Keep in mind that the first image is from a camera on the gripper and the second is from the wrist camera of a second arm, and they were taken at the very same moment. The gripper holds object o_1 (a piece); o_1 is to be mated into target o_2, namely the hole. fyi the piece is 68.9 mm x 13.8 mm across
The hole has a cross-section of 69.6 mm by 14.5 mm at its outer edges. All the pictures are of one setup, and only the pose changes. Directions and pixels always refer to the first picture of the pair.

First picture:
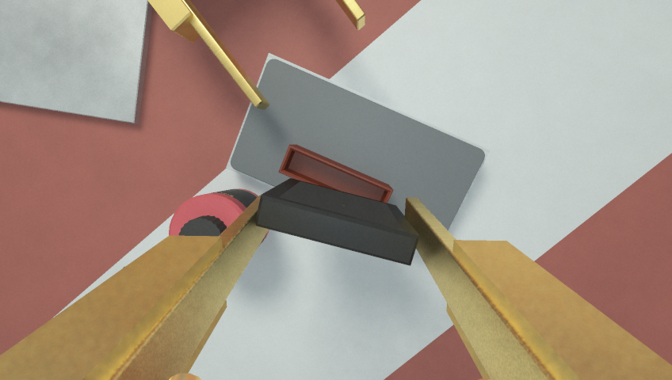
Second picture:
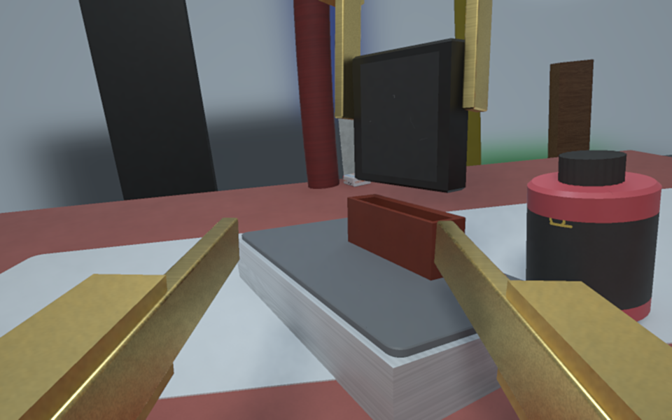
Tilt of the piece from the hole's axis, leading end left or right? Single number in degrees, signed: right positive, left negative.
0
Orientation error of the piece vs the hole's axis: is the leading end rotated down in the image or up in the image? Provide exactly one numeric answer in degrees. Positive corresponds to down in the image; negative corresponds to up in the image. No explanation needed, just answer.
0
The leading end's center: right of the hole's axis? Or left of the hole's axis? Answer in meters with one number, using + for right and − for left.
0.0037
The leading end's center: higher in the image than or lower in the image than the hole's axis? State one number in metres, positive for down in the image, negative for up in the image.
0.0121
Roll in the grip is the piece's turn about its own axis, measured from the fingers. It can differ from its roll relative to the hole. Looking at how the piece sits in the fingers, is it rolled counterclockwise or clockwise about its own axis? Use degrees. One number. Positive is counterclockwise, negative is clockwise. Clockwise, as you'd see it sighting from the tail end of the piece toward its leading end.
-14

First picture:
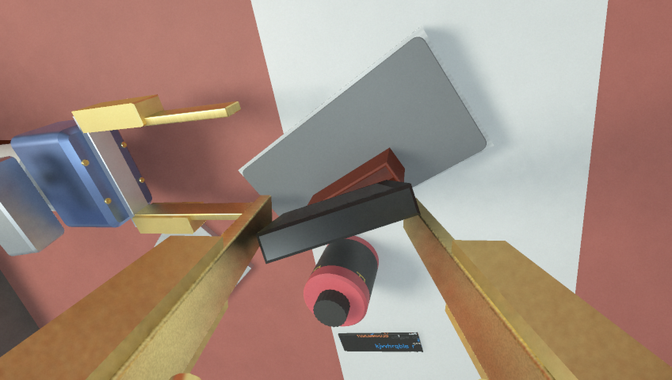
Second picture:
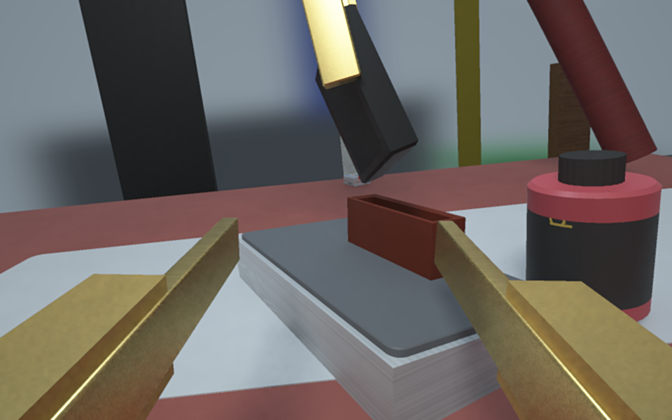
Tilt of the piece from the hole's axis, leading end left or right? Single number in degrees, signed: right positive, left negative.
-3
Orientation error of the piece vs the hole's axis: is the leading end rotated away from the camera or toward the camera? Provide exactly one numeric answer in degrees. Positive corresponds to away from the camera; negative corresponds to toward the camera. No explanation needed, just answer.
28
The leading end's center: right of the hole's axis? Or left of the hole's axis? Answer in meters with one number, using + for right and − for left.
-0.0058
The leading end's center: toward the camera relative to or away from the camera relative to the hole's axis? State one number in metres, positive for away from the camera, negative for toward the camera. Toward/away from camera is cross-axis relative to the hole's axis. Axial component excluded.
-0.0048
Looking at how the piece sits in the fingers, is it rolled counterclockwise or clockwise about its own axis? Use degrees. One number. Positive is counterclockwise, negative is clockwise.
19

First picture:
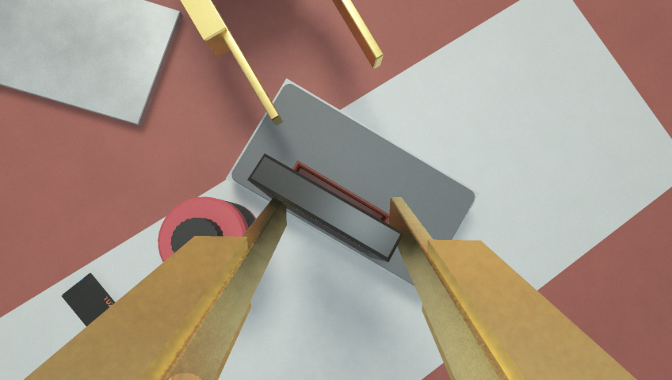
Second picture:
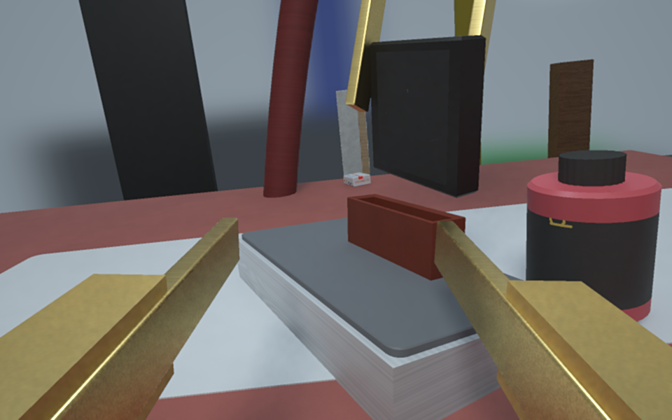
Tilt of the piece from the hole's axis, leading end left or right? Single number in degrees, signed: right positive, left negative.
2
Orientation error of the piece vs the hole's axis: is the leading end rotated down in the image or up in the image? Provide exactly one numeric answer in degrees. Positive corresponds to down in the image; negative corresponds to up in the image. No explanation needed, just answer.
9
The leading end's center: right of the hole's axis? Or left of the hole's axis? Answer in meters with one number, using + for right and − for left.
-0.0066
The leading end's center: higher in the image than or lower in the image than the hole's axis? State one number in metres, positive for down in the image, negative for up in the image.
0.0123
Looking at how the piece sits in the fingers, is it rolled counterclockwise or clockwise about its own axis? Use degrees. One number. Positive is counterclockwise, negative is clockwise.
-29

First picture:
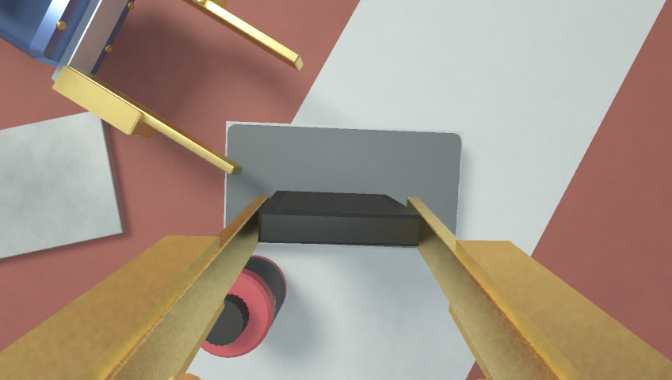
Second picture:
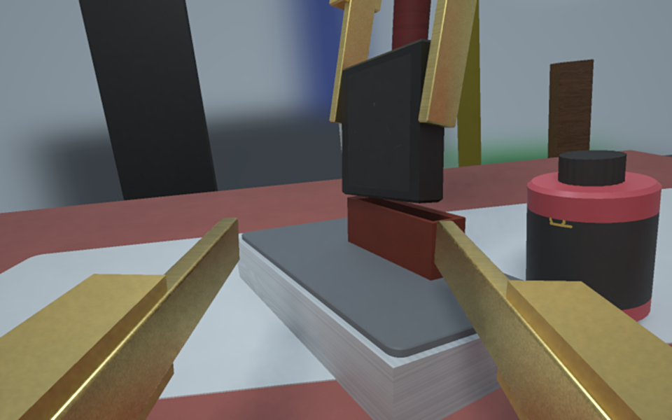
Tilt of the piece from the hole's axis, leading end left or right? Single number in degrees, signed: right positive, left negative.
-5
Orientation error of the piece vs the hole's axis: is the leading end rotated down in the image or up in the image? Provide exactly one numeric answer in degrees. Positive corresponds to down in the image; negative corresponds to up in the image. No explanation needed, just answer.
-4
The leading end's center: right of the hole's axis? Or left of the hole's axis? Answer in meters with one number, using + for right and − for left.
0.0005
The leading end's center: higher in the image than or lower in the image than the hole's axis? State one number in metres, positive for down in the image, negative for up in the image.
-0.0082
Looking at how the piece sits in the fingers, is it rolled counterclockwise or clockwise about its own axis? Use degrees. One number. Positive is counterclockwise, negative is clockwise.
-2

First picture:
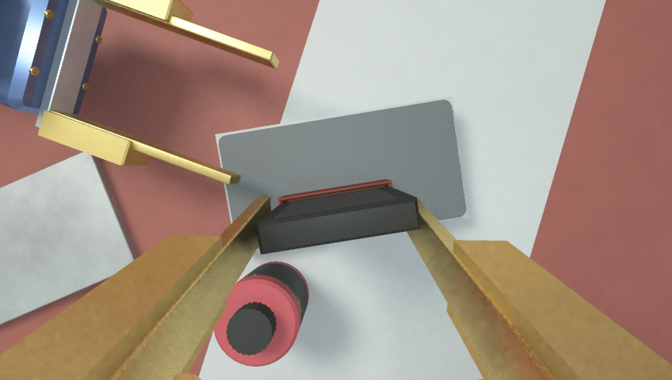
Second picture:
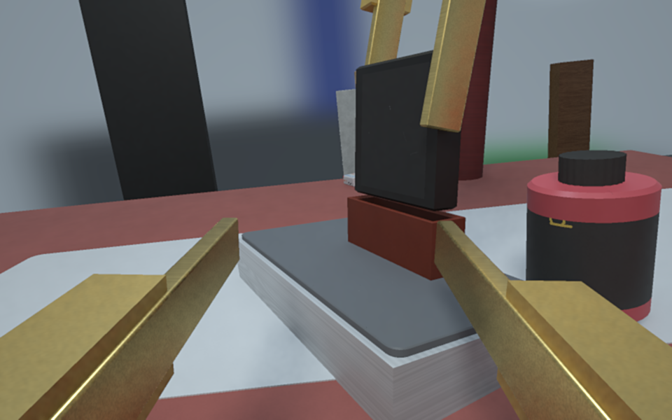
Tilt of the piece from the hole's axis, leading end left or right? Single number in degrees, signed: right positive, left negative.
-1
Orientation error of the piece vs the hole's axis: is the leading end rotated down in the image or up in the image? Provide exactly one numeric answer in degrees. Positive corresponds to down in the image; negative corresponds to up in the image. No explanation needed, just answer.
-2
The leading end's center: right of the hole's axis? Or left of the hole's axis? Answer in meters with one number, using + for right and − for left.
-0.0001
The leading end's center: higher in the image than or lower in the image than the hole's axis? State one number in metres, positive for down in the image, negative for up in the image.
0.0002
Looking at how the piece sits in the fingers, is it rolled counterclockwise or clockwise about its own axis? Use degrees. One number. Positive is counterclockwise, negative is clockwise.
10
